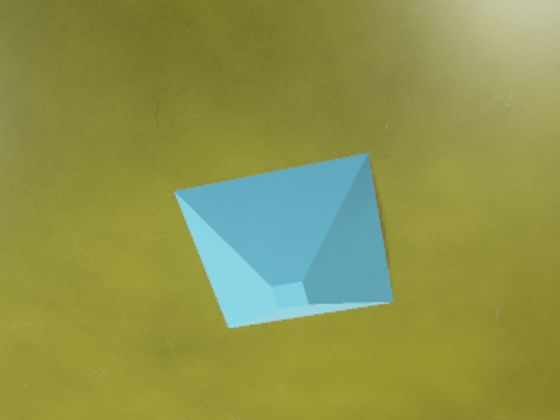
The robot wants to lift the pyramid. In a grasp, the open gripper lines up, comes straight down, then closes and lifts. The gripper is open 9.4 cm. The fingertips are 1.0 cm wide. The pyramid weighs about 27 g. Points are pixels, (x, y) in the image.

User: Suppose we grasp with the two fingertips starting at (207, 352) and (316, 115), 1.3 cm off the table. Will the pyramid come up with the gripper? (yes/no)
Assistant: no
